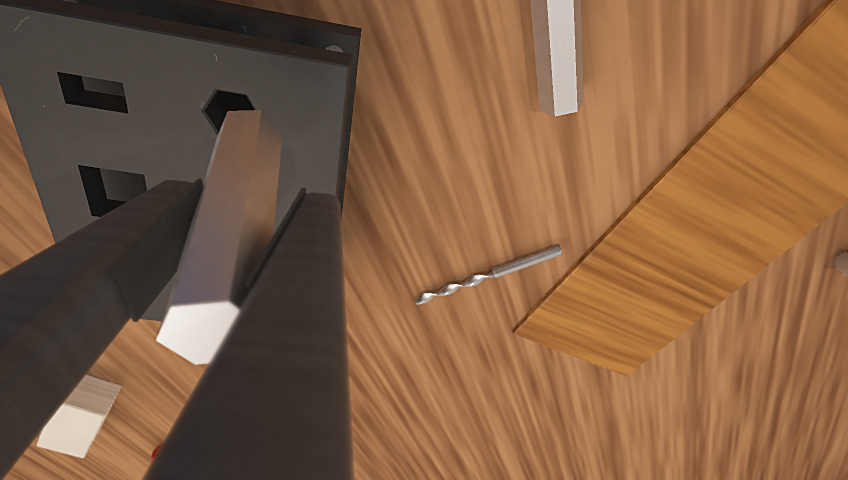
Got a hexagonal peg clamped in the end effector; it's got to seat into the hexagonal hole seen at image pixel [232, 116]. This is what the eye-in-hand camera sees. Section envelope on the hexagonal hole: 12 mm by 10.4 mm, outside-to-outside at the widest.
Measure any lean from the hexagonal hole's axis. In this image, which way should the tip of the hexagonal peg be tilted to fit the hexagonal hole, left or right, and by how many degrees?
Right, 9 degrees

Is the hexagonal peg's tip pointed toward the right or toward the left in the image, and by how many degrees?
Toward the left, 9°

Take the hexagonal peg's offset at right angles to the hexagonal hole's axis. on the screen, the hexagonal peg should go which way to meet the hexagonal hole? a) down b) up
a

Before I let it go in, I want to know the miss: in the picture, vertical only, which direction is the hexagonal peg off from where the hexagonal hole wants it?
Up

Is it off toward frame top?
Yes

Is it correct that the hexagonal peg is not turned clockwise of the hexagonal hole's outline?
Yes

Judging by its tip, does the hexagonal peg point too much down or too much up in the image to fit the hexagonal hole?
up

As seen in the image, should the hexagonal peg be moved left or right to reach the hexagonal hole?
Left

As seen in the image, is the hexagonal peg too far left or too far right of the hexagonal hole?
Too far right
